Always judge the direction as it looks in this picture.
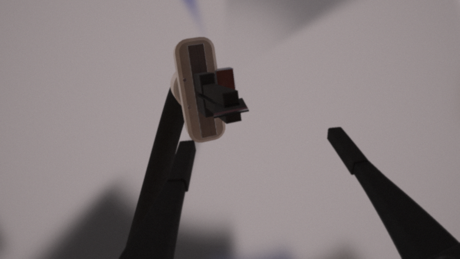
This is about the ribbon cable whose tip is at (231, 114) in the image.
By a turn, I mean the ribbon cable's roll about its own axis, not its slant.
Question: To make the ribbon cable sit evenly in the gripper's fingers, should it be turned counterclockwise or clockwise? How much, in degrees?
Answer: clockwise, 3.8°
